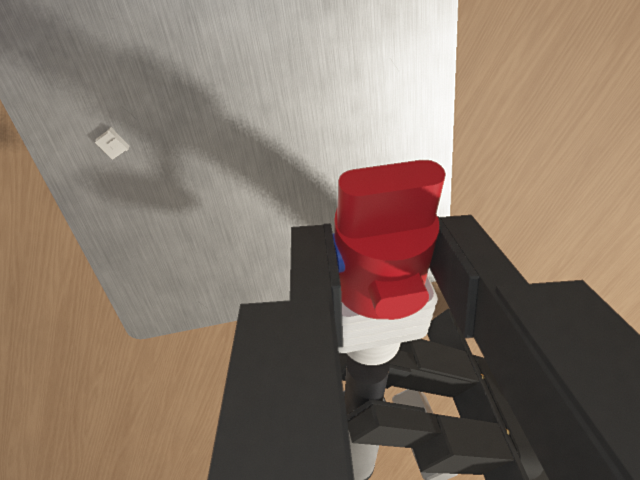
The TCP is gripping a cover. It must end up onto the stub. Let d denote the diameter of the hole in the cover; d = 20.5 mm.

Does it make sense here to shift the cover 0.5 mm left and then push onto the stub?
No. That move goes the wrong way. Shift the cover 0.5 mm right. Then guide it straight on.
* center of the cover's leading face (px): (370, 337)
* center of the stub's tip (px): (368, 364)
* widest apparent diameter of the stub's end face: 43 px
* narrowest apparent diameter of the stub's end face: 39 px
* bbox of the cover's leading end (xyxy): [340, 312, 400, 365]
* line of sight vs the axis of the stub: 27°
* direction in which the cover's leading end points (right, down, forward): [0.01, 0.65, 0.76]
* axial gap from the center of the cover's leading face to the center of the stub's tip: 22.8 mm
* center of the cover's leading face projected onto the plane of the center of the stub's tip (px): (366, 364)
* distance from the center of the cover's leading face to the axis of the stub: 0.6 mm
